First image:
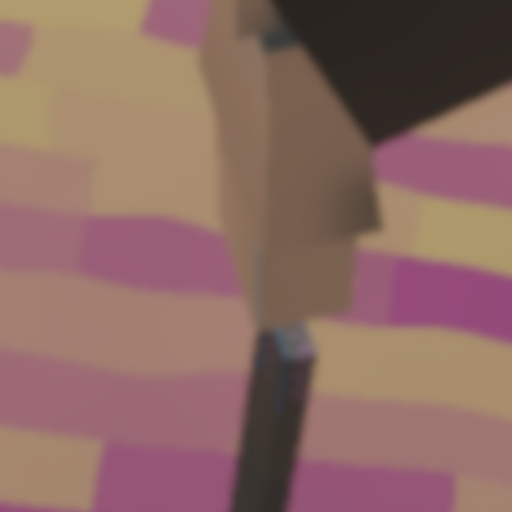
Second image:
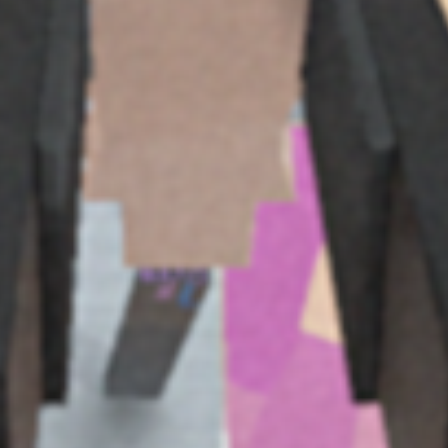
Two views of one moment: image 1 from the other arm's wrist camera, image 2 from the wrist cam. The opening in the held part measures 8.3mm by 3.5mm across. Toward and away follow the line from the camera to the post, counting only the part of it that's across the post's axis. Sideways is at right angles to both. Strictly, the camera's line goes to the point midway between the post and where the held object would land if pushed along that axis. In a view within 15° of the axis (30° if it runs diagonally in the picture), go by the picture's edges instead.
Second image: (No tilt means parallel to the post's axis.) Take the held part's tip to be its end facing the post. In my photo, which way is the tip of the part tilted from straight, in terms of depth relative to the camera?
Toward the camera
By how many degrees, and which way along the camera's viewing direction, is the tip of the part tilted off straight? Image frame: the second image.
5° toward the camera
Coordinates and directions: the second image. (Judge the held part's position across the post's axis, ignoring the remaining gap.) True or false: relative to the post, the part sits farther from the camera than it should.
True
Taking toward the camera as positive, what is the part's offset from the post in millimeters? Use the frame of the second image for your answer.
-1.3 mm
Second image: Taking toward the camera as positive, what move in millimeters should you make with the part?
1.3 mm
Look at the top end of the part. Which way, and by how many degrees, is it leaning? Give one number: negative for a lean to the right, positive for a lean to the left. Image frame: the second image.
+8°
